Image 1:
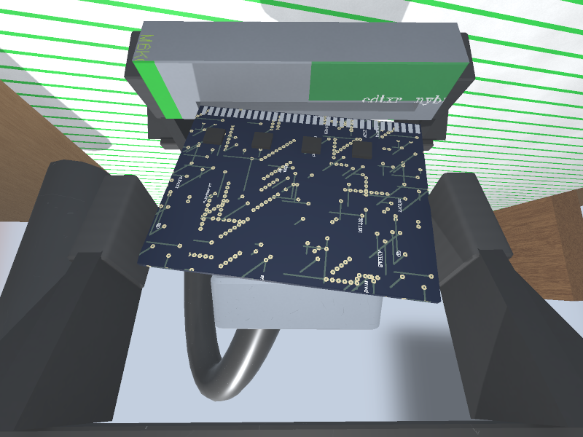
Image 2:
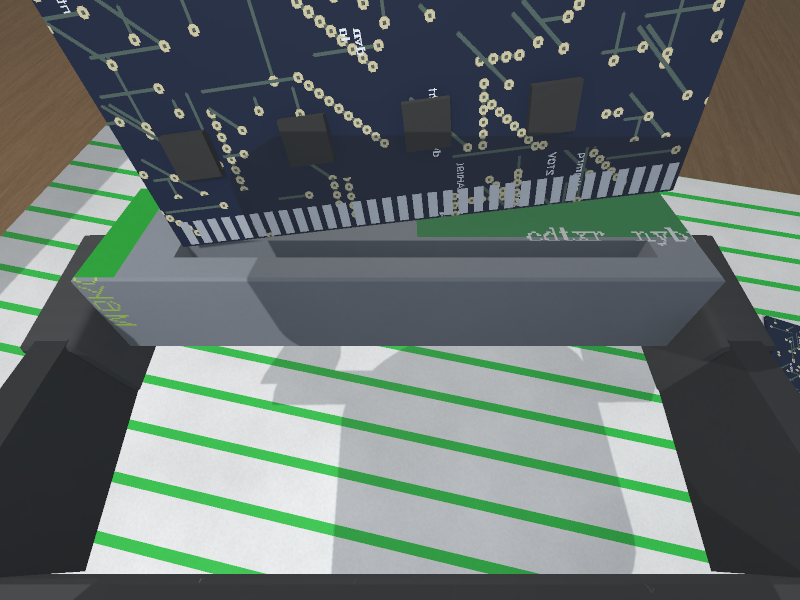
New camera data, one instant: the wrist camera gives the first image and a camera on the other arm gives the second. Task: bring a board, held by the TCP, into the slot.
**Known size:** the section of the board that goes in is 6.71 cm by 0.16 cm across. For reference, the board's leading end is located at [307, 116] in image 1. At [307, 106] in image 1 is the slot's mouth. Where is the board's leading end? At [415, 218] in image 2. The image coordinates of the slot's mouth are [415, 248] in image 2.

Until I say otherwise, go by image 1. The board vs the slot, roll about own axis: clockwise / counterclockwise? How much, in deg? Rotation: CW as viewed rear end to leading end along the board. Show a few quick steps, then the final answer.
Across its leading end, its midline runs from [204, 107] to [415, 125]
Matched to the slot, that would run from [204, 105] to [414, 126]
So it's rolled about 1° counterclockwise
=> Counterclockwise, 1°
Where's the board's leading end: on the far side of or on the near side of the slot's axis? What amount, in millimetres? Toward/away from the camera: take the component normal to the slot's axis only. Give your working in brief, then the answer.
Image 1: leading end at [307, 116], slot at [307, 106]
Image 2: leading end at [415, 218], slot at [415, 248]
Let g be the gap along the axis, d the offset away from image 1's camera, and s the offset to the right in image 1
s ≈ 0.0 mm
In image 1 it looks 2.7 mm out along the axis: 0.73 g + 0.69 d = 2.7
In image 2 it looks 4.2 mm out along the axis: 0.75 g - 0.66 d + 0.08 s = 4.2
Solving: g = 4.7 mm, d = -1.0 mm
=> Near side, 1.0 mm
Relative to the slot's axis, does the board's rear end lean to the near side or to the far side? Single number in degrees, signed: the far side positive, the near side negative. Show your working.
If it were straight, the board would be seen about 48° from end-on
It's seen about 42° from end-on
Its rear end leans 48 - 42 = 6° to the near side, so its leading end points to the far side
=> -6
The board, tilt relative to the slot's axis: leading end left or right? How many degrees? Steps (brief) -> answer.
Leading end at [307, 116]
50 mm back along its center line: [284, 274]
If it were straight, that would be at [310, 281]
The difference has a component of 25.4 px left
At about 4.31 px/mm, that's 25.4 / 4.31 = 5.9 mm
Its rear end leans asin(5.9 / 50) = 7° that way, so its leading end points right
=> Right, 7°
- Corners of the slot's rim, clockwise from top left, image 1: [195, 101], [419, 102], [414, 111], [199, 110]
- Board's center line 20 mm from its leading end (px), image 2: [397, 50]
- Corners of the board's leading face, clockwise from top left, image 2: [196, 240], [656, 186], [662, 192], [192, 246]
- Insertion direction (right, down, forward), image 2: [0.00, 0.65, 0.76]
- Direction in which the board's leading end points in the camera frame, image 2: [0.13, 0.73, 0.68]
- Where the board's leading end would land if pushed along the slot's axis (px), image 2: [414, 244]
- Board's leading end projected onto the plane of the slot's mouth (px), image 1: [307, 104]
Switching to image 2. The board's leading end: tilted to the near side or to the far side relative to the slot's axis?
Near side
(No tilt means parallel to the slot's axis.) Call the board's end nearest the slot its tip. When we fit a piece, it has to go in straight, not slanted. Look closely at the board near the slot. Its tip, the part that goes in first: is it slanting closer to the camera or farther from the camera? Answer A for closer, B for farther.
A
